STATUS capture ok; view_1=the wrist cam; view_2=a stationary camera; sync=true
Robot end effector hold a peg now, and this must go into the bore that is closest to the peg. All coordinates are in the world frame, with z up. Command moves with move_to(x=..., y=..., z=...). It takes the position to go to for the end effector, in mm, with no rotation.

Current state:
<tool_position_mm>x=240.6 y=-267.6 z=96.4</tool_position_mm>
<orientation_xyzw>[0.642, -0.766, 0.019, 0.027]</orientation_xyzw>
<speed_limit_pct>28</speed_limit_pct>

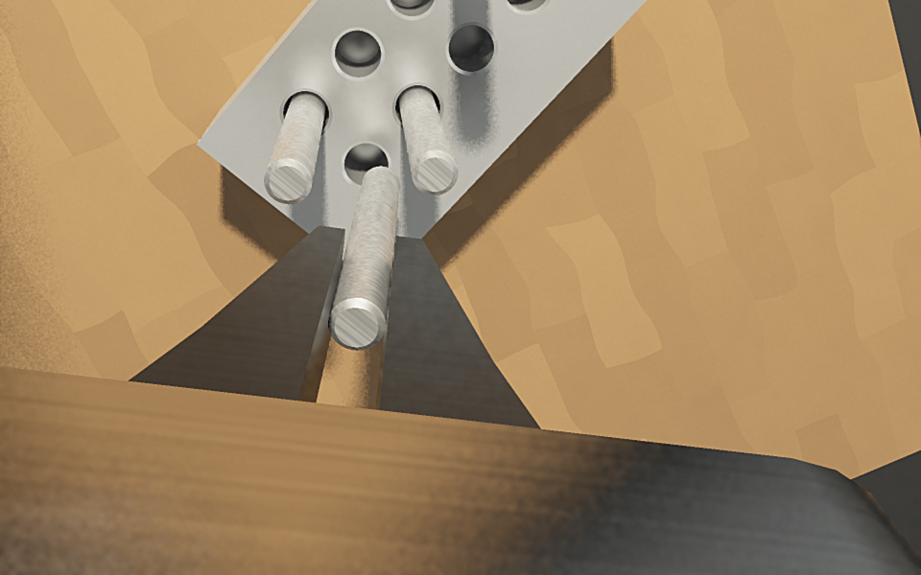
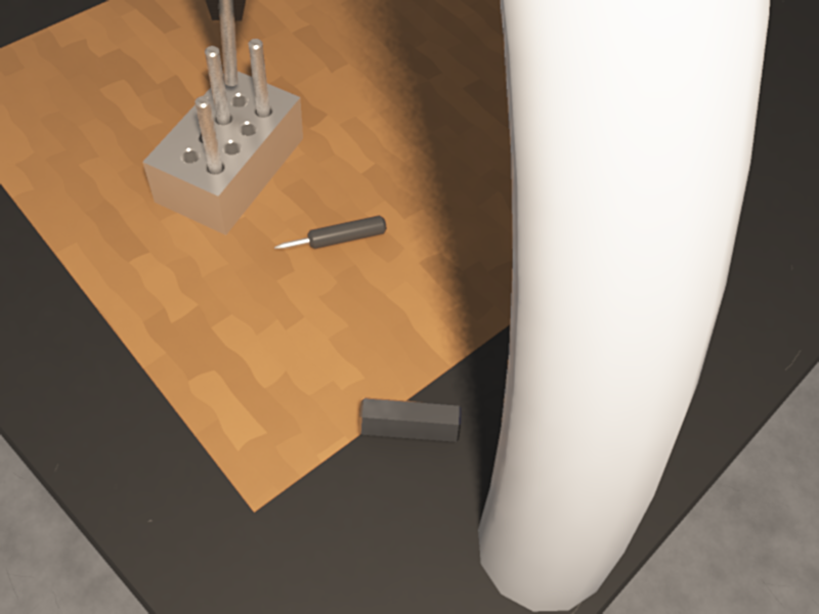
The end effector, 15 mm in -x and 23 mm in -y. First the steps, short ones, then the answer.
Now at x=240.6 y=-267.6 z=96.4
Move by x=-15.0 y=-23.0 z=0.0
x: 240.6 - 15.0 = 225.6
y: -267.6 - 23.0 = -290.6
z: 96.4 + 0.0 = 96.4
Answer: move_to(x=225.6, y=-290.6, z=96.4)
